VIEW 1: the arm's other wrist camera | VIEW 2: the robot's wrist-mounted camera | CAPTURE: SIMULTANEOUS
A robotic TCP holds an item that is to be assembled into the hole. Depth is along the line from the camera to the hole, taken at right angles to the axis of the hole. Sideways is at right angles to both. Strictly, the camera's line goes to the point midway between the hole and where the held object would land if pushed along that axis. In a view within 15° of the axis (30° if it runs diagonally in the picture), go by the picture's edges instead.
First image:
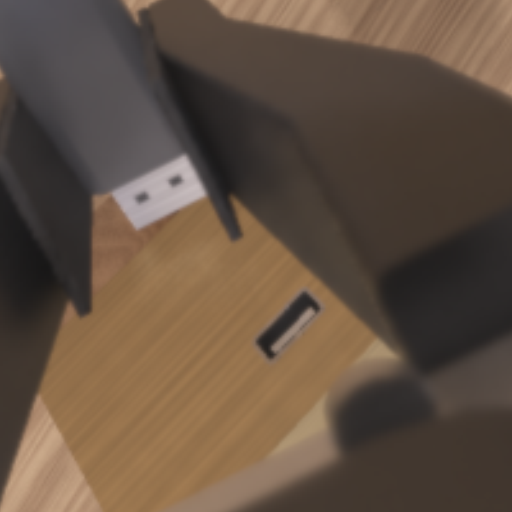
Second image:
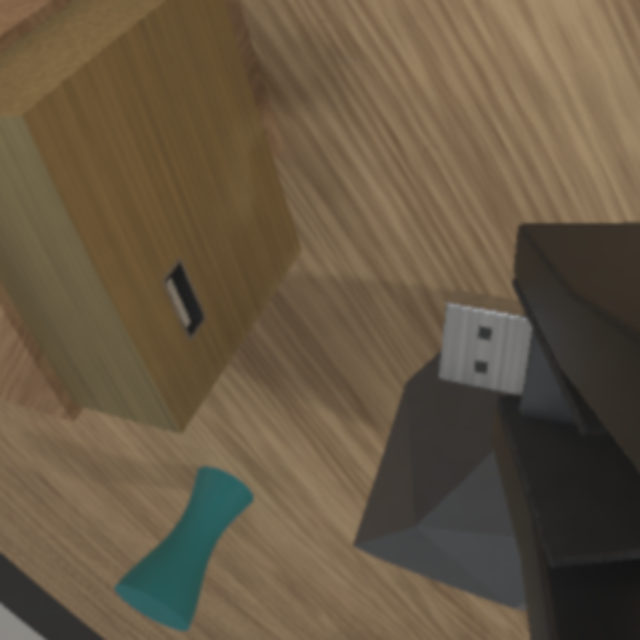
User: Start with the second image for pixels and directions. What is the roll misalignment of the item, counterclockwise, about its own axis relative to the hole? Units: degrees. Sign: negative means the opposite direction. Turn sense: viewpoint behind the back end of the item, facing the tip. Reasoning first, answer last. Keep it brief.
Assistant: Across its tip, its midline runs from [443, 371] to [449, 295]
Matched to the hole, that would run from [446, 363] to [446, 303]
So it's rolled about 17° clockwise
So: -17
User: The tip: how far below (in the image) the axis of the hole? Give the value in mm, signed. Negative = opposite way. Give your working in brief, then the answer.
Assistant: Tip at [446, 334], hole at [185, 300]
Gap along the axis ≈ 43.7 mm
Pushed straight in, it lands at [185, 300]
Its miss has a component of 0.2 px down in the image
Scale that way ≈ 6.2 px/mm
Offset = 0.2 / 6.2 = 0.0 mm
So: 0.0
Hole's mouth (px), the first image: [288, 325]
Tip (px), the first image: [169, 201]
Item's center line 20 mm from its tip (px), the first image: [114, 114]
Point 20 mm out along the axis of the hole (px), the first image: [238, 273]
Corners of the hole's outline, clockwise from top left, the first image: [304, 289], [321, 308], [270, 361], [254, 341]
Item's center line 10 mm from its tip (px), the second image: [518, 348]
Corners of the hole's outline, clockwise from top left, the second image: [179, 261], [204, 317], [190, 337], [164, 281]
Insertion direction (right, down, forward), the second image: [-0.89, -0.04, 0.46]
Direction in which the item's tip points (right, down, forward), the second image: [-0.91, -0.14, 0.39]
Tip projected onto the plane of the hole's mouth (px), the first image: [288, 325]
